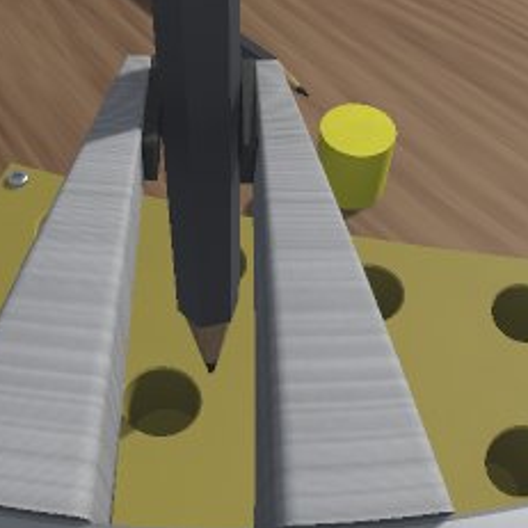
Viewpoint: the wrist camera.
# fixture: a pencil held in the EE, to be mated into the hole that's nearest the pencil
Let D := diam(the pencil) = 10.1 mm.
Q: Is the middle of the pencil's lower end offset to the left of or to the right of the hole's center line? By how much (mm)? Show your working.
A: Bottom at (211, 371), hole at (160, 401)
Gap along the axis ≈ 5.2 mm
Pushed straight in, it lands at (211, 382)
Its miss has a component of 52.6 px to the right
Scale that way ≈ 5.36 px/mm
Offset = 52.6 / 5.36 = 9.8 mm
=> Right, 9.8 mm
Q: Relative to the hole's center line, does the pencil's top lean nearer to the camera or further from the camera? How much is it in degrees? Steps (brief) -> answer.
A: Bottom at (211, 371)
50 mm back along its center line: (203, 172)
If it were straight, that would be at (208, 196)
The difference has a component of 25.1 px further from the camera
At about 5.68 px/mm, that's 25.1 / 5.68 = 4.4 mm
Its top leans asin(4.4 / 50) = 5° that way, so its bottom points nearer to the camera
=> Further, 5°
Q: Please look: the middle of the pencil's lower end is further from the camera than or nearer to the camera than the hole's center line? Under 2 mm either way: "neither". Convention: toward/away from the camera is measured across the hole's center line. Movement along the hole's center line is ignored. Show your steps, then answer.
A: Bottom at (211, 371), hole at (160, 401)
Gap along the axis ≈ 5.2 mm
Pushed straight in, it lands at (211, 382)
Its miss has a component of 14.1 px further from the camera
Scale that way ≈ 4.62 px/mm
Offset = 14.1 / 4.62 = 3.1 mm
=> Further
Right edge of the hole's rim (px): (199, 398)
